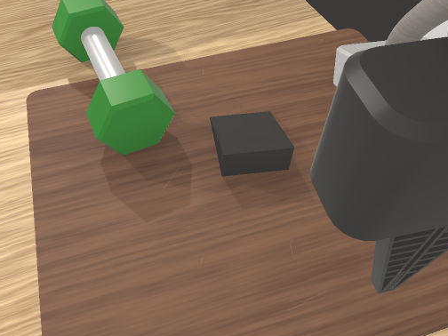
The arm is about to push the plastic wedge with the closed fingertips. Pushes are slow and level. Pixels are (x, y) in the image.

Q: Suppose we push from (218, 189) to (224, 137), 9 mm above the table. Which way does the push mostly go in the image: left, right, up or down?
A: up

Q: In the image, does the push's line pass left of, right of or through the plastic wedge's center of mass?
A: Left of it

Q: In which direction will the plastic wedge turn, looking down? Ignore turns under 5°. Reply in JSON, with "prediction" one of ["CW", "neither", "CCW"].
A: {"prediction": "CW"}
